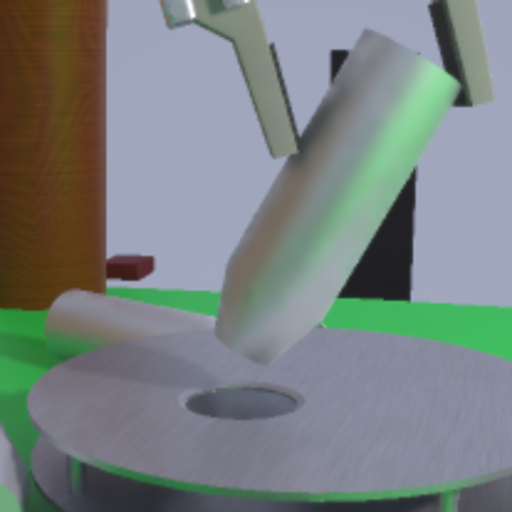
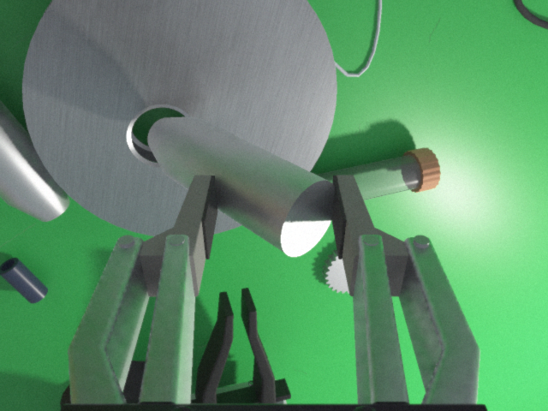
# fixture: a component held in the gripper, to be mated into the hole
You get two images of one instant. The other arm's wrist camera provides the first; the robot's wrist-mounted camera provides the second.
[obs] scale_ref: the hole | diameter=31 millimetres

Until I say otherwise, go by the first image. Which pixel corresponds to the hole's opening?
(241, 399)

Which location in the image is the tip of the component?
(242, 347)

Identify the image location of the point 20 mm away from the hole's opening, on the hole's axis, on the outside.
(242, 327)

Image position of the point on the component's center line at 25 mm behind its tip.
(287, 269)

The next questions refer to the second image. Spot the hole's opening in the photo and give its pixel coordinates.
(163, 137)

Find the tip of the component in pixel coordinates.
(164, 136)

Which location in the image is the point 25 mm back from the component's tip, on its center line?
(196, 154)

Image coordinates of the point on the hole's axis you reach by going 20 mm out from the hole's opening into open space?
(167, 155)

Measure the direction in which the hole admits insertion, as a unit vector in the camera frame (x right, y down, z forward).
[-0.29, -0.55, 0.79]

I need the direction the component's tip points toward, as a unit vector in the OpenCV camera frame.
[-0.71, -0.41, 0.56]

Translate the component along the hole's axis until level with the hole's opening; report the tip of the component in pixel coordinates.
(161, 125)

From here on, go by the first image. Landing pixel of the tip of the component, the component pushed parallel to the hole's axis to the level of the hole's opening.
(241, 392)

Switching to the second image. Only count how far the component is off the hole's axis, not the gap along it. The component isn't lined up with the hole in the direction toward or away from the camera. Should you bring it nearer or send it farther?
Farther

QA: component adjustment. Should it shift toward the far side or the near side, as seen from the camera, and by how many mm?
Far side, 6.6 mm

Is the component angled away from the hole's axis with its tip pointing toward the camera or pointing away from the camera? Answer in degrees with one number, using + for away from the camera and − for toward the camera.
-3.1

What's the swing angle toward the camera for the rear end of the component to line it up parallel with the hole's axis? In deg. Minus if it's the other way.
3.1
